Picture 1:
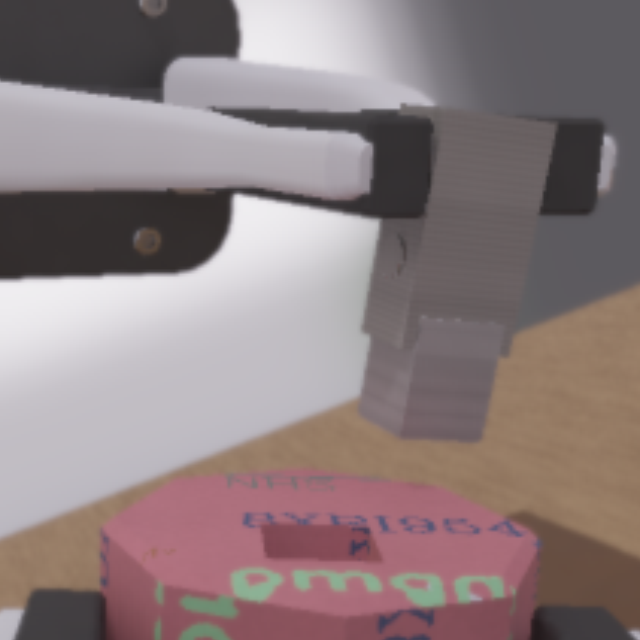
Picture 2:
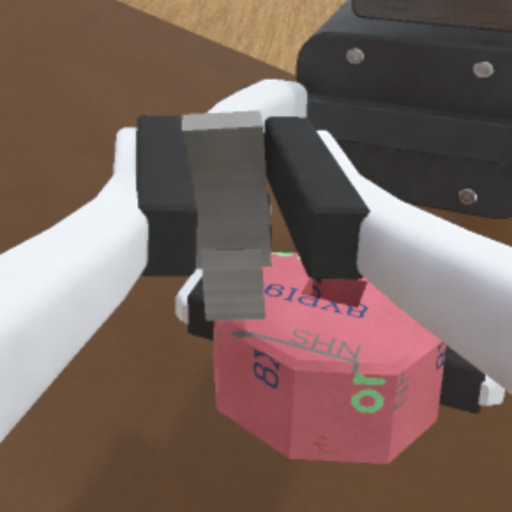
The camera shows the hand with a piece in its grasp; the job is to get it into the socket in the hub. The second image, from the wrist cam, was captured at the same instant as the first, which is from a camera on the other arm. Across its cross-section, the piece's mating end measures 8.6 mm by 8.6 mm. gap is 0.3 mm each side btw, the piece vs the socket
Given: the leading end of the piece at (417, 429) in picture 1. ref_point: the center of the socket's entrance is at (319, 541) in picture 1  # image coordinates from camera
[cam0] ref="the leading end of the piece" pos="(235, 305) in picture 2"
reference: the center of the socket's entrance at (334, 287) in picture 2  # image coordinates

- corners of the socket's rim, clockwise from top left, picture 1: (259, 522), (368, 526), (384, 562), (265, 558)
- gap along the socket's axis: 5 mm
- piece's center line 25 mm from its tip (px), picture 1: (469, 160)

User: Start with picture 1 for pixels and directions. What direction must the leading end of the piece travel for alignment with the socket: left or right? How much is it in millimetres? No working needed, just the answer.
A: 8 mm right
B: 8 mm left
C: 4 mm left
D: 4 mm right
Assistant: B

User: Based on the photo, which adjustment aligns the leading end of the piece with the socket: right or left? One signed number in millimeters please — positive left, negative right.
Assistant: 8

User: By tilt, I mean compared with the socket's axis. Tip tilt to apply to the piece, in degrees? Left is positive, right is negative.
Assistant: -6.0°
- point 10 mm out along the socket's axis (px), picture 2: (339, 233)
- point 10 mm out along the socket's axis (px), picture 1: (326, 421)

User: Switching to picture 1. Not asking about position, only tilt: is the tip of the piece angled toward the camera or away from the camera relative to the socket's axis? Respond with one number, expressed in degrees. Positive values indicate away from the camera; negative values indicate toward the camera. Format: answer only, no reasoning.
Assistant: -1.5

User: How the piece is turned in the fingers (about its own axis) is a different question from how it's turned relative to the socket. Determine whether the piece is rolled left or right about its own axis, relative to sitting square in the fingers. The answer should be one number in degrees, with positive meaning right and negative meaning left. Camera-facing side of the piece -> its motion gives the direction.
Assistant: -5.5
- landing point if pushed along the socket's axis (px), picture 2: (233, 333)

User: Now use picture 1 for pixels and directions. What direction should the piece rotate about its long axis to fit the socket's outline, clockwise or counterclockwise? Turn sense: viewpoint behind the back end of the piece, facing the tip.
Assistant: clockwise

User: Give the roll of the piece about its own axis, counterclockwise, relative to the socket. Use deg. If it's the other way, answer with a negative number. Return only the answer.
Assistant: 19.8

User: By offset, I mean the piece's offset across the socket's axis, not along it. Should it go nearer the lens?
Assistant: Yes
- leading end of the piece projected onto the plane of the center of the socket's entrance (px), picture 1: (413, 477)
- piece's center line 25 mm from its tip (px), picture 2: (223, 147)

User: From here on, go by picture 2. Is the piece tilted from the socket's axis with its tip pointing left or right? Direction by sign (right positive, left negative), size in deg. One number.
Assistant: 6.1
